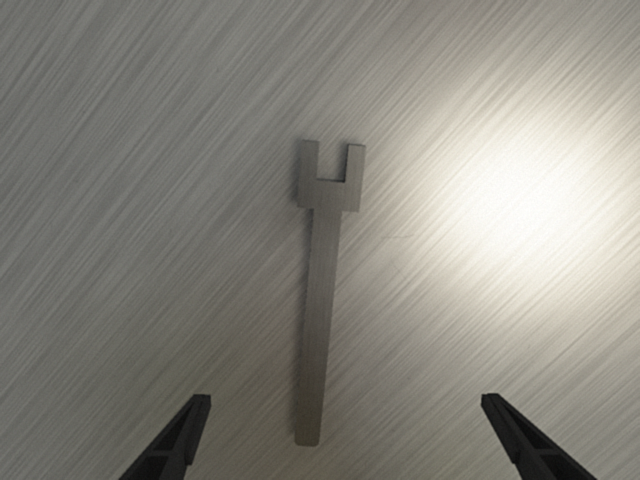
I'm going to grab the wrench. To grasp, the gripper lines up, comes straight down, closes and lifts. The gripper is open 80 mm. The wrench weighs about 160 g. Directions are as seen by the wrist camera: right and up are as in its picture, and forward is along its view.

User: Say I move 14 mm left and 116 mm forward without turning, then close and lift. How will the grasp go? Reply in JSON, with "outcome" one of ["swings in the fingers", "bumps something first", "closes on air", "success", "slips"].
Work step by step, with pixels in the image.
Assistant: Open fingertips: (232, 330) and (385, 330)
Their height above the table: 5 mm
Way in: clear.
The fingers overlap it by 3 mm from their tips.
Width at the pads: 14 mm
Once gripped, the pads press on it about 5° from head-on.
Weight: about 160 g
Center of mass: (320, 290), 22 mm horizontally from the middle of where it's gripped
The pads can hold that.
Answer: {"outcome": "success"}
